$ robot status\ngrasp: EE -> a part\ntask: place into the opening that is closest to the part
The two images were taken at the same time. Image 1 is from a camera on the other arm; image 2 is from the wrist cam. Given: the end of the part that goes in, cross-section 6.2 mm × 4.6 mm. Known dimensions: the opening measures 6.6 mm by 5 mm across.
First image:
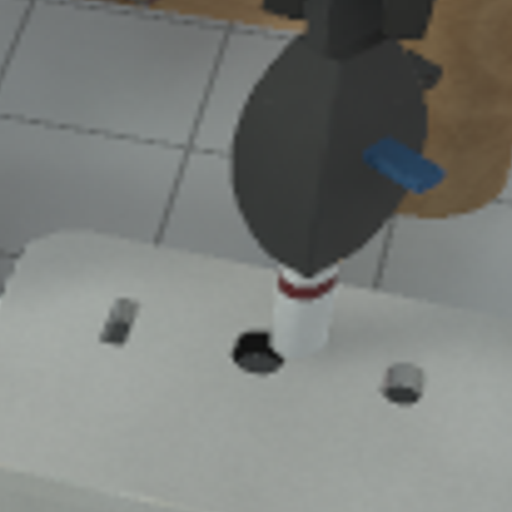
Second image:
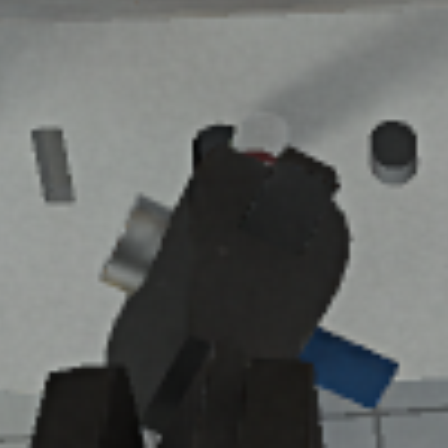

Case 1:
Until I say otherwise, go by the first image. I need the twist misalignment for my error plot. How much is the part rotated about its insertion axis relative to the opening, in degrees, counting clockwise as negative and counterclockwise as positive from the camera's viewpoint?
-31°
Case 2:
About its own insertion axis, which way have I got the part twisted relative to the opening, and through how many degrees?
Clockwise, through 31 degrees.
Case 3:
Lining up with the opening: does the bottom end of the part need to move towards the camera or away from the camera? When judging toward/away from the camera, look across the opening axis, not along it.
Towards
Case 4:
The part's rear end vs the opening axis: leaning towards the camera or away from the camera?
Away
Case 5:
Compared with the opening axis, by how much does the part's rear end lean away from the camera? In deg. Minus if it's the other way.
2
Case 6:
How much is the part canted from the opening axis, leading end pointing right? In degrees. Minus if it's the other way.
0
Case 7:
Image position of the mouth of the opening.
[259, 352]
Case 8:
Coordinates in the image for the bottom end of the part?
[297, 341]
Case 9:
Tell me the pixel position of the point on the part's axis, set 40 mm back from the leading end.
[348, 14]
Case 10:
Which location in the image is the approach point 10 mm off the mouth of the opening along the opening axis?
[269, 278]
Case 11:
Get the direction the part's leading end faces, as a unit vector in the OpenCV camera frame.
[0.04, 0.76, 0.65]
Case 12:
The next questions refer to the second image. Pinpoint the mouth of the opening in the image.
[223, 160]
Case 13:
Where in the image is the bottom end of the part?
[260, 143]
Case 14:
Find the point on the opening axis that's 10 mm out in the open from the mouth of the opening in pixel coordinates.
[209, 218]
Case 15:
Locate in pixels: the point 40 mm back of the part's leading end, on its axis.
[200, 421]
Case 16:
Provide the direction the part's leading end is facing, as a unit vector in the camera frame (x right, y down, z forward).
[-0.02, -0.47, 0.88]
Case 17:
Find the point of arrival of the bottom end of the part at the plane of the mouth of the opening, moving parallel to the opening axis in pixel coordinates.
[261, 139]
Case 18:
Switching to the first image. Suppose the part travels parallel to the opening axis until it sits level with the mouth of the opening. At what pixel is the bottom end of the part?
[297, 347]
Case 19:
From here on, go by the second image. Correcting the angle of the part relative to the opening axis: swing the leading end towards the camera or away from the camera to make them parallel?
Towards
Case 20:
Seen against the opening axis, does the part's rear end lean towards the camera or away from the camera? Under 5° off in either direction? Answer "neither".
neither
